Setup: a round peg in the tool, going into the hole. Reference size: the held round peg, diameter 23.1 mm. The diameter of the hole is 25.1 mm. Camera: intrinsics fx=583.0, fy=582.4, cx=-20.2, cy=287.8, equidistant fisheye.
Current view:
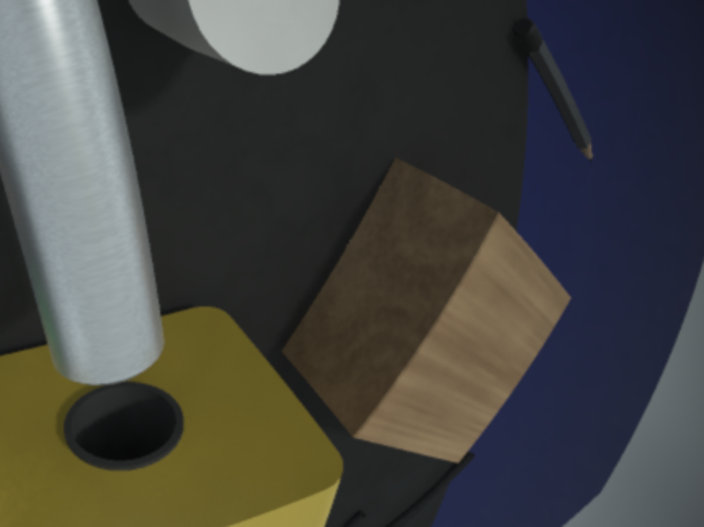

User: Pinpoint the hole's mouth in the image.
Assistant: (123, 421)
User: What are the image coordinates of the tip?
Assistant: (109, 355)
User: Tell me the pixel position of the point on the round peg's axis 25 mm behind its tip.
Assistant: (86, 246)
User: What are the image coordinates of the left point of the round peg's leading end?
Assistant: (63, 363)
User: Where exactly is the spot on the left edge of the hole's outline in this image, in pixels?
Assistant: (71, 426)
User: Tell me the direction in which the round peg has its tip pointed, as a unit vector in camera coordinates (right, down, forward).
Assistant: [0.28, 0.86, 0.43]
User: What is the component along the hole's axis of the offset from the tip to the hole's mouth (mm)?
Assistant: 24.1
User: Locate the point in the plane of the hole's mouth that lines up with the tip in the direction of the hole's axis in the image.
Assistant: (116, 437)
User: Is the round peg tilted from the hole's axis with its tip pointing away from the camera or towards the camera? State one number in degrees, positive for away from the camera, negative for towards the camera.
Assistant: -2.4
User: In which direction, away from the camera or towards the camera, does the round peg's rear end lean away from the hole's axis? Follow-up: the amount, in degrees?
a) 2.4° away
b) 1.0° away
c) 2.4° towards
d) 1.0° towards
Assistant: a
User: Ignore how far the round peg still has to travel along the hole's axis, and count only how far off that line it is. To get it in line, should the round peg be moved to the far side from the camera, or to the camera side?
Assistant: To the far side from the camera, 5.1 mm.
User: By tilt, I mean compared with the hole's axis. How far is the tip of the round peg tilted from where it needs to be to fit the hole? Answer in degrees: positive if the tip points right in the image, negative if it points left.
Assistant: +4.5°
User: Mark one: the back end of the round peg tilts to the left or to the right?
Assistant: left
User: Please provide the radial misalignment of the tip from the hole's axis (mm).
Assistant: 5.4
